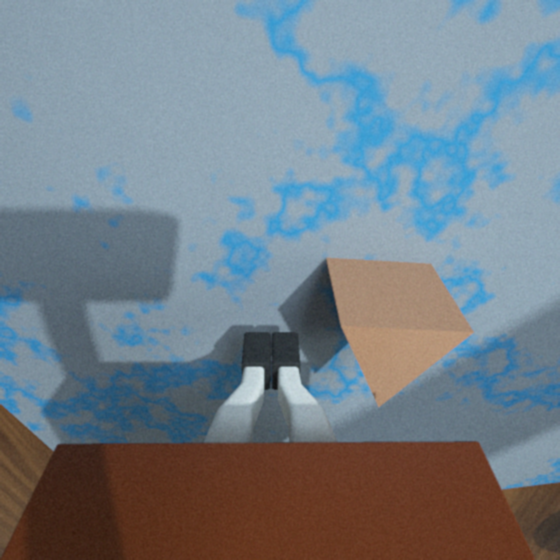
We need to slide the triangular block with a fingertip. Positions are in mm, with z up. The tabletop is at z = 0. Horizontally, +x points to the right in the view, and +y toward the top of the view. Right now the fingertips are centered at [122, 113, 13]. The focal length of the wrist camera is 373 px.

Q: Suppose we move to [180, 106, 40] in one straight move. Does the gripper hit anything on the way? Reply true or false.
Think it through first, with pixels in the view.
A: Path of the gripper's tip: [271, 344] to [451, 420]
Height above the table: 13 mm to 40 mm
After 24 mm, a finger hits the triangular block at [369, 387].
Answer: true

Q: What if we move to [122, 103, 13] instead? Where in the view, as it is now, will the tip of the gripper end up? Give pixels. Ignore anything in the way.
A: [271, 362]

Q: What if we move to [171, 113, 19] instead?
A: [408, 355]
